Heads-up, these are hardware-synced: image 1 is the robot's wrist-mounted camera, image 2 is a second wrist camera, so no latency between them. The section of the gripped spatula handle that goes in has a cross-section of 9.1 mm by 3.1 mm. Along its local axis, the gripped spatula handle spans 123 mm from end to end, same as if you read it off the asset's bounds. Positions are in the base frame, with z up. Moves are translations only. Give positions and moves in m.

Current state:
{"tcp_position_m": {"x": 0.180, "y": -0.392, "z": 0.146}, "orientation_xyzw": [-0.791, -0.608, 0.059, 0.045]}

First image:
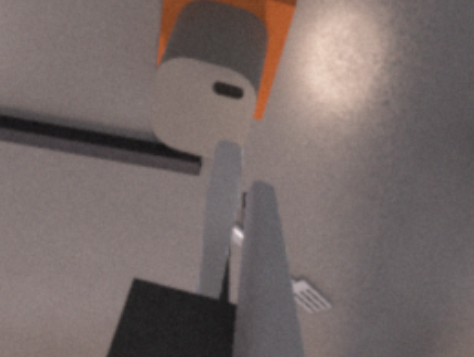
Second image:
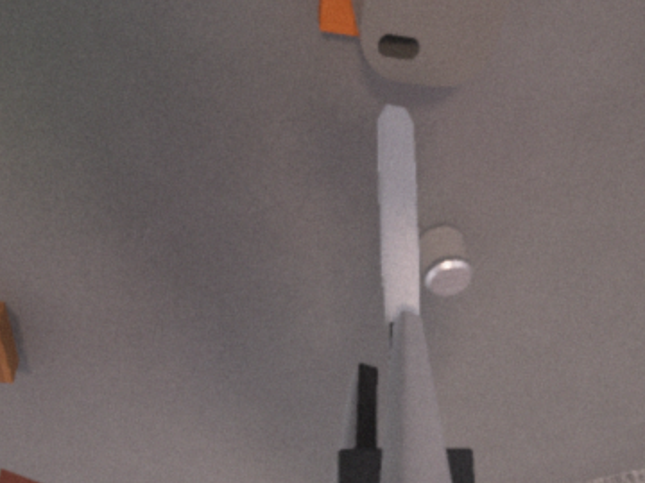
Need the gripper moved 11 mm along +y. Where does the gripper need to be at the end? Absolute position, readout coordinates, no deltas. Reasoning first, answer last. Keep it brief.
Now at {"x": 0.180, "y": -0.392, "z": 0.146}
Move by {"x": 0.000, "y": 0.011, "z": 0.000}
x: 0.180 + 0.000 = 0.180
y: -0.392 + 0.011 = -0.381
z: 0.146 + 0.000 = 0.146
So: {"x": 0.180, "y": -0.381, "z": 0.146}
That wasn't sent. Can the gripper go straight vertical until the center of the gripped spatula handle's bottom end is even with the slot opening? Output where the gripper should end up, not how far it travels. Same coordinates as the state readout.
{"x": 0.180, "y": -0.392, "z": 0.119}
